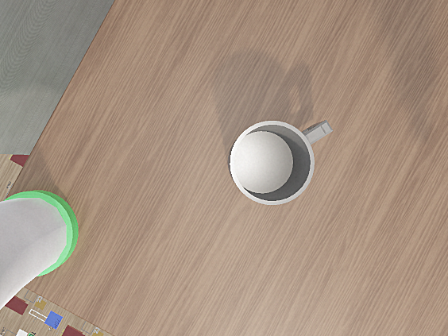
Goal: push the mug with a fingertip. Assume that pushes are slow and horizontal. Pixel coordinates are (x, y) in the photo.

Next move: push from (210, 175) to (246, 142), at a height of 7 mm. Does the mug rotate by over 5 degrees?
Yes
